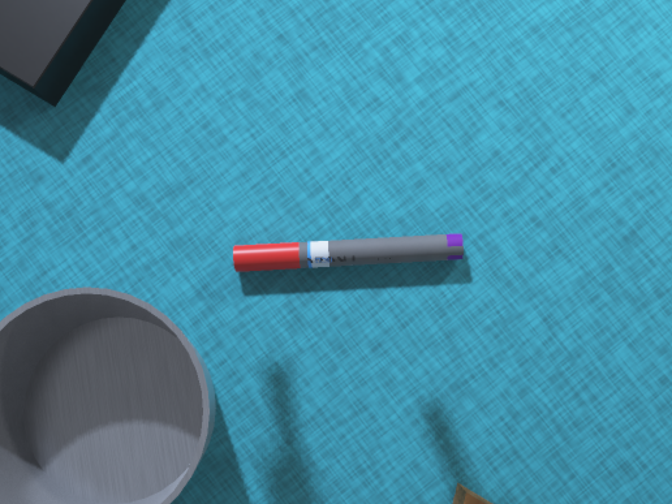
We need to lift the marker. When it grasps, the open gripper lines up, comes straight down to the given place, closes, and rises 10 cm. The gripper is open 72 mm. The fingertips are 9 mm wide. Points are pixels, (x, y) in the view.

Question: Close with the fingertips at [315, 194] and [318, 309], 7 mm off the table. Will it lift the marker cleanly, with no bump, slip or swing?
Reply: Yes
